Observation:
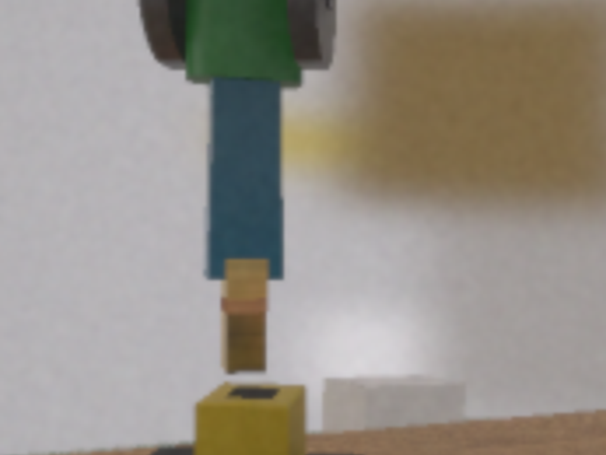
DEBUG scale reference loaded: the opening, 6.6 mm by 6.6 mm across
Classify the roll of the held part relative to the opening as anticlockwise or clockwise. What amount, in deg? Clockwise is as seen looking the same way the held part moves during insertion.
Unclear from this view: somewhere between 6° anticlockwise and 46° anticlockwise. A closer look or another angle would help.
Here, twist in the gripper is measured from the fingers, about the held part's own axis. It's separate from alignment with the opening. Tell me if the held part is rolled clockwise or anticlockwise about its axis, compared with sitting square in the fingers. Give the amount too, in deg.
Can't tell exactly from this view: probably between 6° clockwise and 35° anticlockwise. I'd look again from closer, or from another side.
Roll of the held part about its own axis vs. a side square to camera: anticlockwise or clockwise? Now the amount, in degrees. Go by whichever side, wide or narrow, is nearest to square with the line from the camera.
Can't tell exactly from this view: somewhere between 21° clockwise and 19° anticlockwise. I'd look again from closer, or from another side.
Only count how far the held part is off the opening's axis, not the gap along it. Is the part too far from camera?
Yes
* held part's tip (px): (243, 369)
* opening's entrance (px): (253, 392)
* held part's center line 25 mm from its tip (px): (244, 198)
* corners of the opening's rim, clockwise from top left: (223, 397), (237, 386), (281, 388), (271, 399)
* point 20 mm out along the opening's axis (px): (254, 250)
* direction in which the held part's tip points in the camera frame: [-0.02, 1.00, 0.06]
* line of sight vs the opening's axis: 77°
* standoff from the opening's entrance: 2.3 mm
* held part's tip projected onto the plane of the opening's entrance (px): (243, 385)
